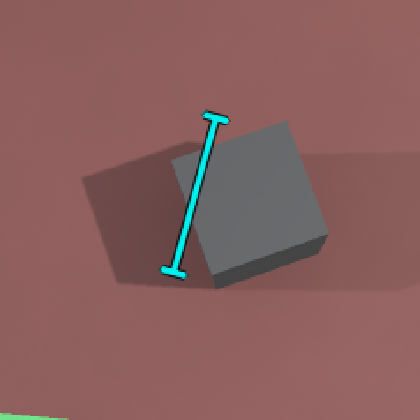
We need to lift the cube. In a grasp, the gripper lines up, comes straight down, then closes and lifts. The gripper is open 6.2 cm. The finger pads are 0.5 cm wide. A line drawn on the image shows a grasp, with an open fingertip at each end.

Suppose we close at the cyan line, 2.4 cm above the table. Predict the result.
It slips out as the fingers close.
